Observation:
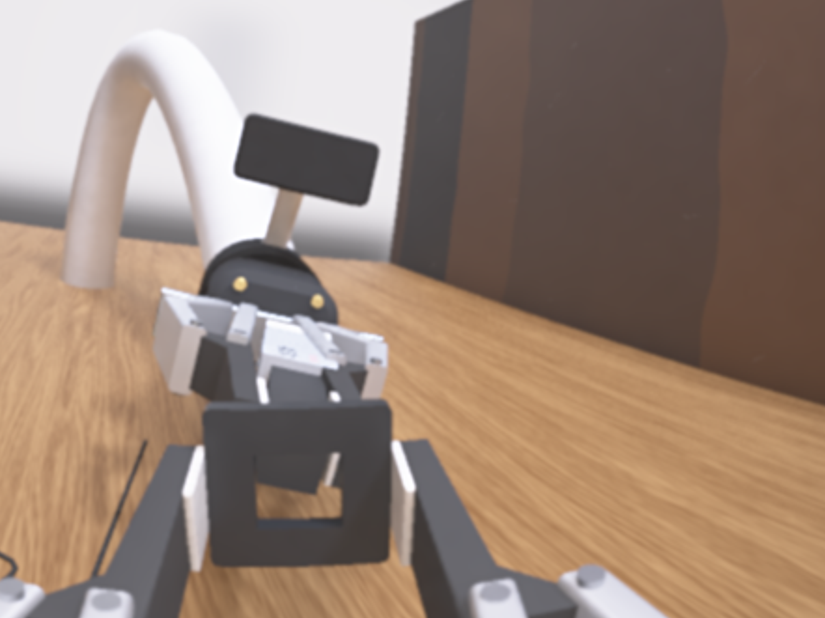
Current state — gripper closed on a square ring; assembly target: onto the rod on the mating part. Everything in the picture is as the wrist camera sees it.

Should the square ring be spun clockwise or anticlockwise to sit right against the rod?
clockwise
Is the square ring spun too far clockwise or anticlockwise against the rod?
anticlockwise
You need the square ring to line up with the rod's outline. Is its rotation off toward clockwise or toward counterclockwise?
It's off toward counterclockwise.
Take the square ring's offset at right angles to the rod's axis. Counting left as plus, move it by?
2 mm
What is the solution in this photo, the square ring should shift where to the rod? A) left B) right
A
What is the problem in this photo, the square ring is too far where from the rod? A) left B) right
B
